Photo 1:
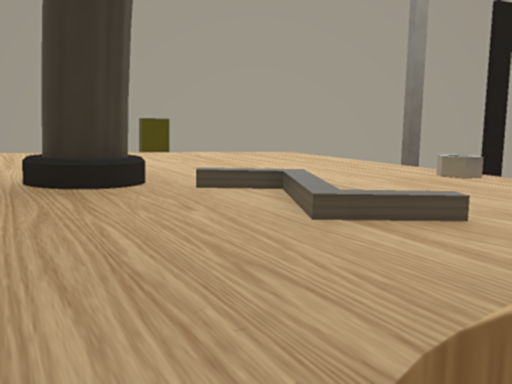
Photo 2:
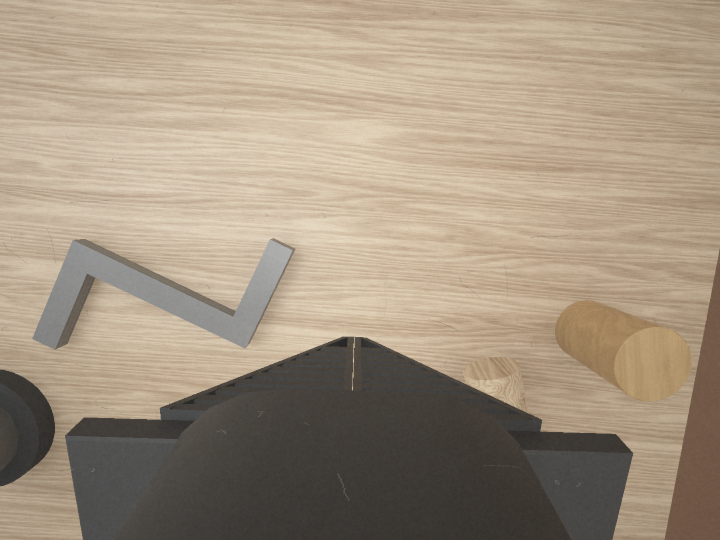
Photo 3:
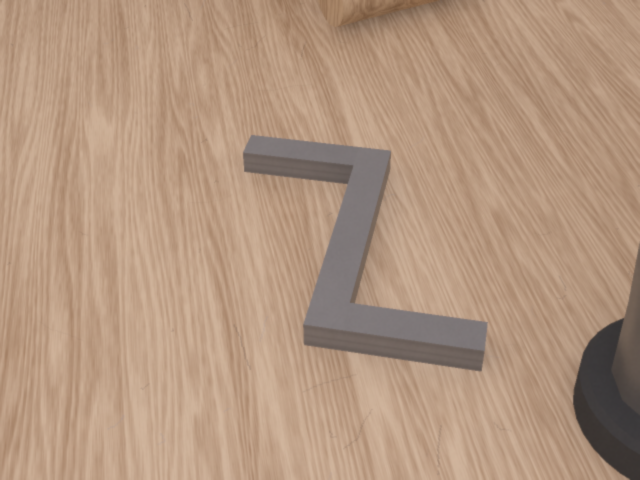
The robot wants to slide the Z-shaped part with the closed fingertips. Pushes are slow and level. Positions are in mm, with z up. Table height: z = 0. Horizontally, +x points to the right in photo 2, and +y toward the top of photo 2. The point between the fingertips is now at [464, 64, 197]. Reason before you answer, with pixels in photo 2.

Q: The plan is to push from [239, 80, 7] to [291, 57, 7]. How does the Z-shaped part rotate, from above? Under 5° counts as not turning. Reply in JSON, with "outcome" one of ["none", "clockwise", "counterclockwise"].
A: Center of mass: [164, 293]
Path: [50, 247] to [123, 278]
Looking along the push, its line passes 2 mm right of the center of mass.
That leaves almost no lever to turn it.
Answer: {"outcome": "none"}
